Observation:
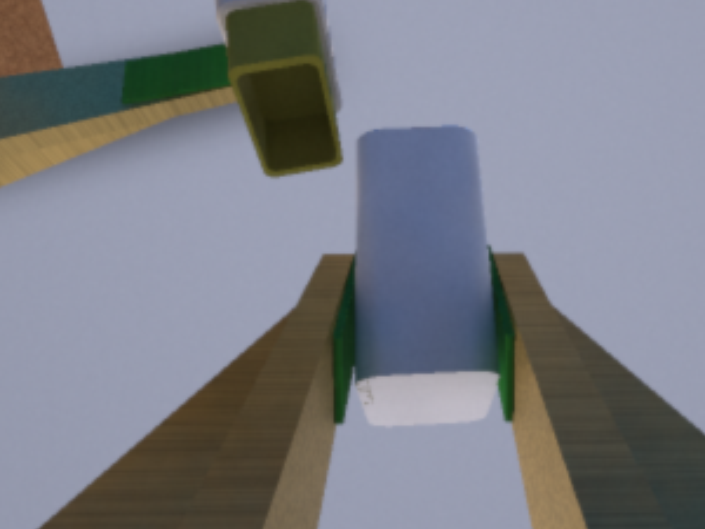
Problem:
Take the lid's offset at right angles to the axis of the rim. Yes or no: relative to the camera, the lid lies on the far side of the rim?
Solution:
Yes
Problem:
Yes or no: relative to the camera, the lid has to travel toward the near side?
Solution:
Yes
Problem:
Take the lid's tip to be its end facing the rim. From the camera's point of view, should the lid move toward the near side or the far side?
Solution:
Toward the near side.
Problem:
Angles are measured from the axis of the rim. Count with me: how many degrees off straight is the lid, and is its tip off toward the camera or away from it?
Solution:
6 degrees, toward the camera.
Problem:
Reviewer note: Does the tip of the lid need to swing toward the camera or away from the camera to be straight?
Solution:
The tip needs to swing 6° away from the camera.
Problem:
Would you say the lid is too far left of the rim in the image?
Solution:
No
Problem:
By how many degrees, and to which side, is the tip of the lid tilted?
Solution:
8° to the right
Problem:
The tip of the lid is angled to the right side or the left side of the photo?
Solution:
It is angled to the right side.
